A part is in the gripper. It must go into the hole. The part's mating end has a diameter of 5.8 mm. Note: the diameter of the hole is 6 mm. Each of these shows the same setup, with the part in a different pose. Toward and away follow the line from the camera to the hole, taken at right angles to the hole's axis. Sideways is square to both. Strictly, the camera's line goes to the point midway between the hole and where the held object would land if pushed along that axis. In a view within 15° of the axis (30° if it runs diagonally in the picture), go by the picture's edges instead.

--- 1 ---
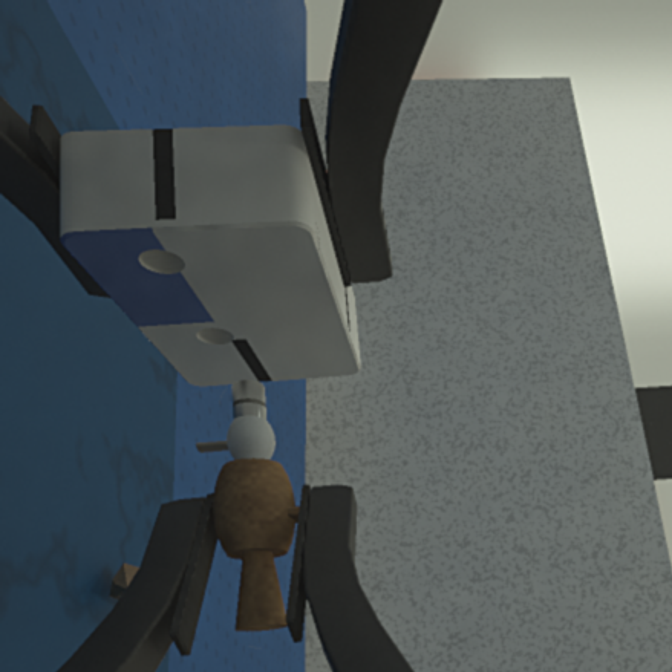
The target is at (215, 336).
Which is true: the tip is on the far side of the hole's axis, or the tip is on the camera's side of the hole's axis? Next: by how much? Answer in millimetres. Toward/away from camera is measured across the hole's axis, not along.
far side, 8 mm
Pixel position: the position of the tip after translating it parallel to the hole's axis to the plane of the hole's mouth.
(246, 358)

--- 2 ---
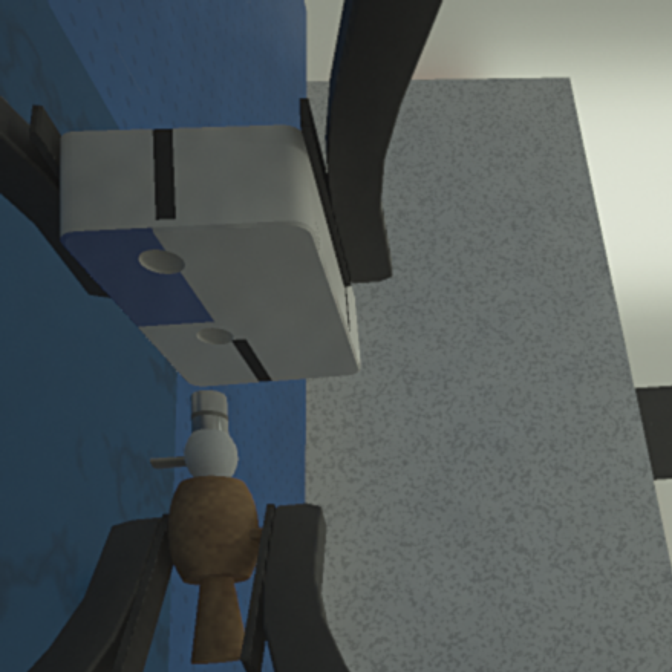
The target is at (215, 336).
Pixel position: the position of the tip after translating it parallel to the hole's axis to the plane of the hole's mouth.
(205, 337)

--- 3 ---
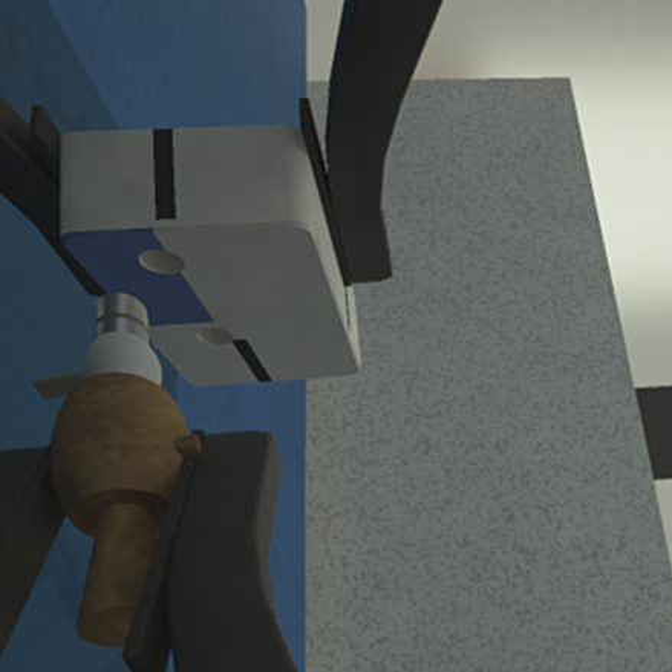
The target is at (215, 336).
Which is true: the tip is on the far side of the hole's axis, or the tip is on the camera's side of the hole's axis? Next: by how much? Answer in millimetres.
camera's side, 31 mm
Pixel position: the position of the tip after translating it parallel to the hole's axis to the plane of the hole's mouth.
(119, 213)

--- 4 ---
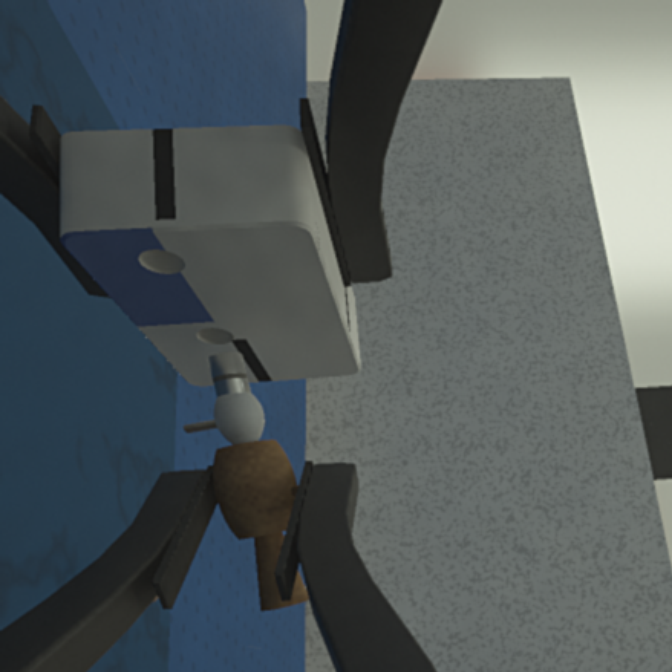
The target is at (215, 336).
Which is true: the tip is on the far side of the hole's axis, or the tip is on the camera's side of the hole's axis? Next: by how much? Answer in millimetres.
far side, 1 mm
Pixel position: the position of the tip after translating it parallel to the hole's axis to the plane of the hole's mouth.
(223, 338)

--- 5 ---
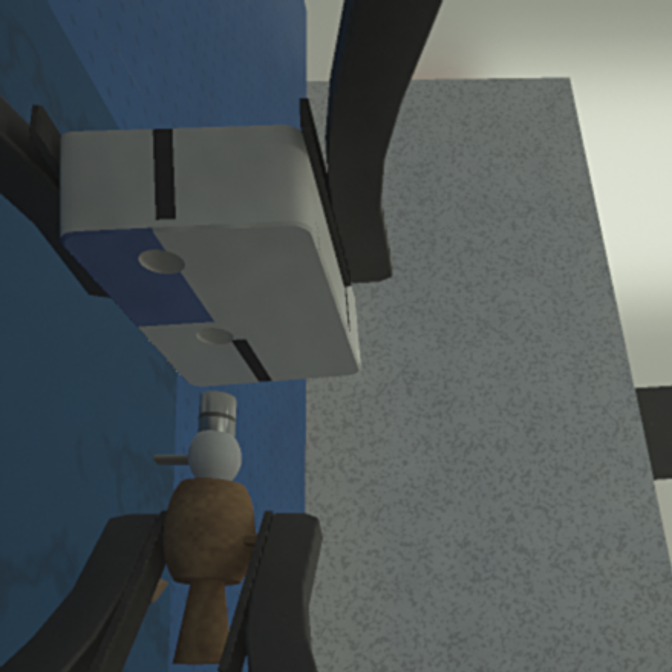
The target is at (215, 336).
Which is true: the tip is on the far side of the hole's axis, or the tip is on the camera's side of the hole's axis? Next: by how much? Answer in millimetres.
0 mm
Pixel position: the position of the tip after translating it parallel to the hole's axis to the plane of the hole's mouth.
(215, 336)
